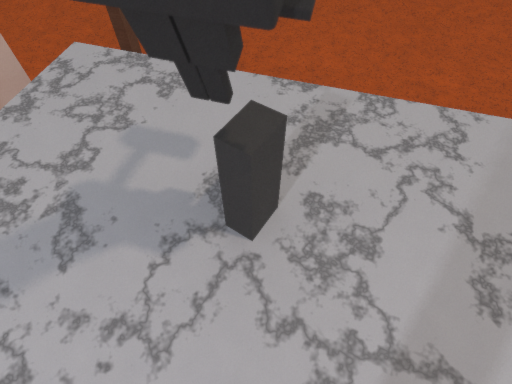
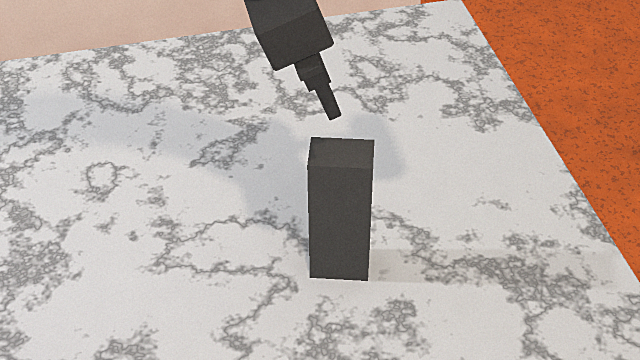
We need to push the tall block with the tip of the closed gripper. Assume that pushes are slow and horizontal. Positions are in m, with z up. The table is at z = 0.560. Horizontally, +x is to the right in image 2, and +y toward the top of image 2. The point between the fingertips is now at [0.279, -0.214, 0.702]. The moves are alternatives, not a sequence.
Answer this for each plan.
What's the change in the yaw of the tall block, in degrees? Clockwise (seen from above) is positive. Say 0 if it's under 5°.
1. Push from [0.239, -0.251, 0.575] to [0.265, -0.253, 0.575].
-10
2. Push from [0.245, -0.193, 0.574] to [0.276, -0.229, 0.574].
-30
